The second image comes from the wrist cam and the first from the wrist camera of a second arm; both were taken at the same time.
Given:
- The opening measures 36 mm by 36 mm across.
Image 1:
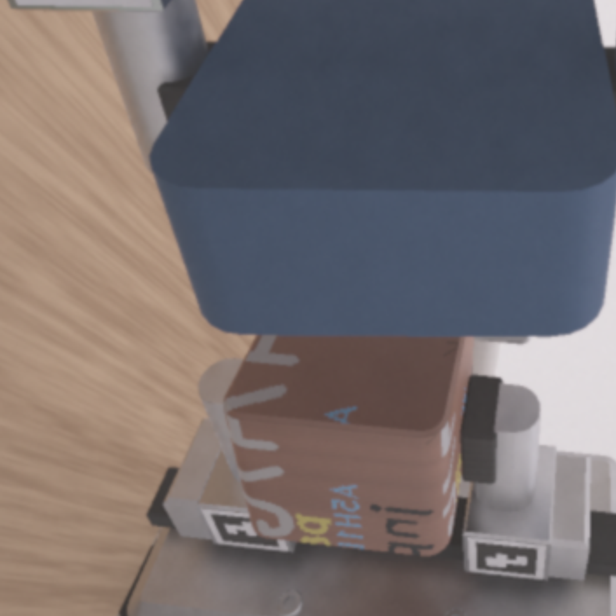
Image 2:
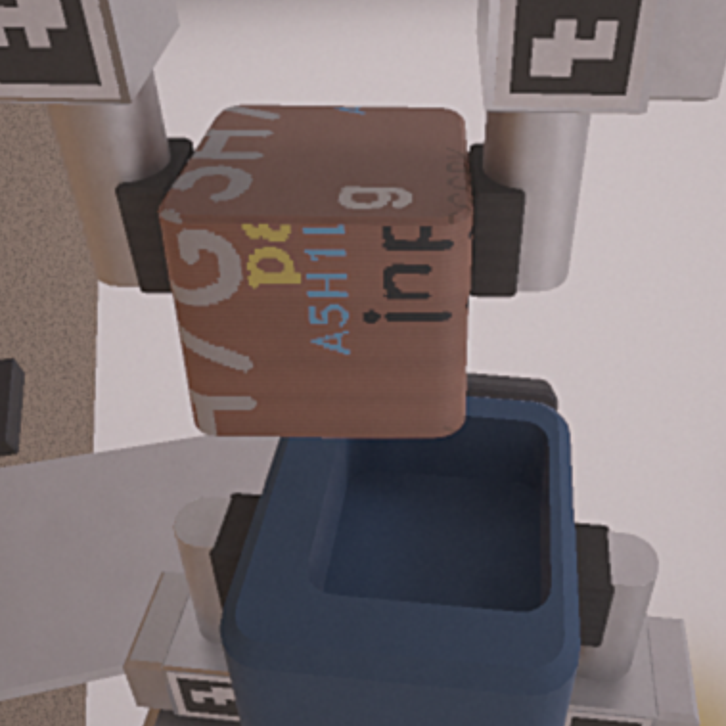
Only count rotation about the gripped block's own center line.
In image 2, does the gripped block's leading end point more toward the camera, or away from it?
away
